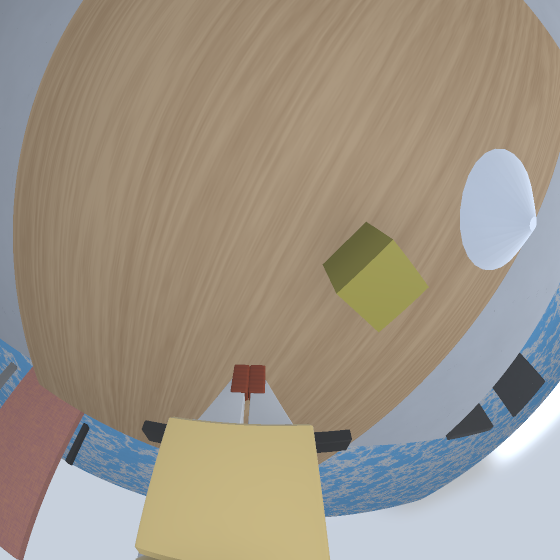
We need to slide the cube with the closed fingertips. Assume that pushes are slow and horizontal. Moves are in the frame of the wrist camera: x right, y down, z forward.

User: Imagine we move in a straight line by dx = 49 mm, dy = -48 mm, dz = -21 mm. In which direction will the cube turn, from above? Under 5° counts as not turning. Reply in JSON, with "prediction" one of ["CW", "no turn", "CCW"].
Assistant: {"prediction": "CW"}

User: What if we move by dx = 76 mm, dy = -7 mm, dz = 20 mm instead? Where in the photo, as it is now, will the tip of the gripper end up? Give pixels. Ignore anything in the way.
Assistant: (373, 343)

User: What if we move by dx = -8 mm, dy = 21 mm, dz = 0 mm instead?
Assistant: (236, 402)
